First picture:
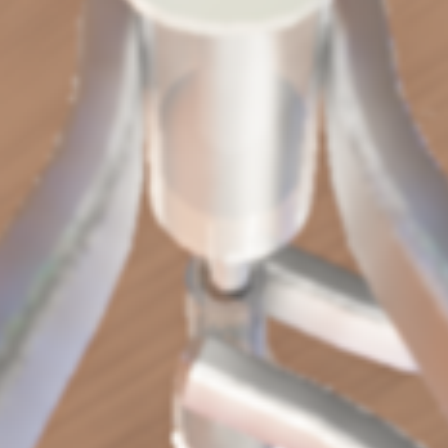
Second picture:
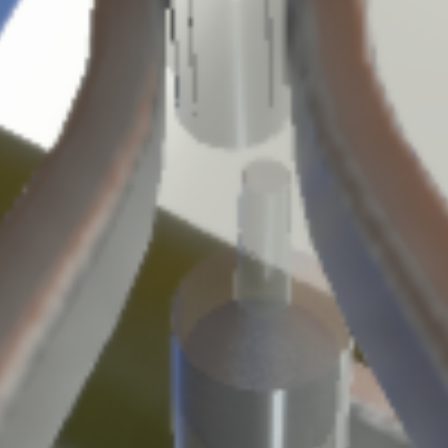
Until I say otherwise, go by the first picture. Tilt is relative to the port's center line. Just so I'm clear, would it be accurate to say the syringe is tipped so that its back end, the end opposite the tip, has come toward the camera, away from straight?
No
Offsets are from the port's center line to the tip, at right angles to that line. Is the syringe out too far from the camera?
No
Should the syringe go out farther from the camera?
Yes
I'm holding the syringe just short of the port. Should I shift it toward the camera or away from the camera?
I should shift it away from the camera.
